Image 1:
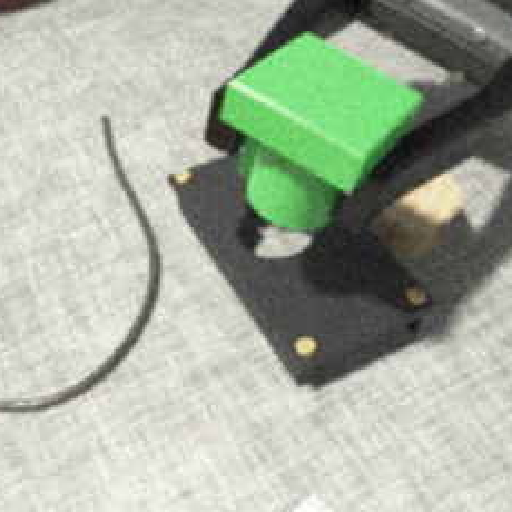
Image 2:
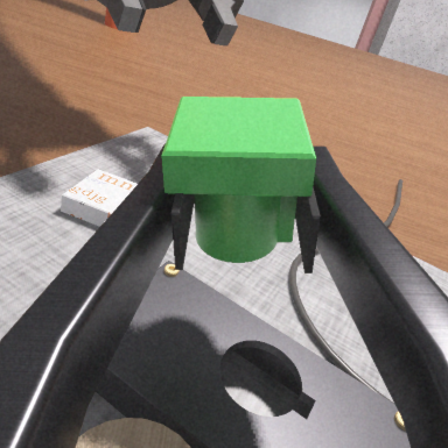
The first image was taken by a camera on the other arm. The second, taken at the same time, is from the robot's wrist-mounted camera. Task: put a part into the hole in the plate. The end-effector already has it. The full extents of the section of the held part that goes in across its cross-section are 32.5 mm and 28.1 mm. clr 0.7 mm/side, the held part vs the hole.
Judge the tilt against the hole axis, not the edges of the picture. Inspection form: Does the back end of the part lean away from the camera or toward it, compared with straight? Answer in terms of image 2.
The back end leans 7° toward the camera.
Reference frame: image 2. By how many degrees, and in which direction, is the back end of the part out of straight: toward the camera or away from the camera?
7°, toward the camera
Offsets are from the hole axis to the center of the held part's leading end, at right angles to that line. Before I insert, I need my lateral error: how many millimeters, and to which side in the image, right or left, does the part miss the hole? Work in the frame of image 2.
24.4 mm, left
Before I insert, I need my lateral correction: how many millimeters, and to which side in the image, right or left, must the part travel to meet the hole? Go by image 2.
24.4 mm, right
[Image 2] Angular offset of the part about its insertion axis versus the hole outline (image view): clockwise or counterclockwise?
counterclockwise
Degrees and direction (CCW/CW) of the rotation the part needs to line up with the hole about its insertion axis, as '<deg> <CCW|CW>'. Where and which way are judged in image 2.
30 CW
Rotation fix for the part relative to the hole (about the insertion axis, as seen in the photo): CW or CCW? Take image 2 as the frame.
CW
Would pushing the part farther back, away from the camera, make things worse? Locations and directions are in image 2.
Yes
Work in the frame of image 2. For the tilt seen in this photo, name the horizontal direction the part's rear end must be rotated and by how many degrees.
Right, 12°
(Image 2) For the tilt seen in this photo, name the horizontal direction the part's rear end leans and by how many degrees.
Left, 12°
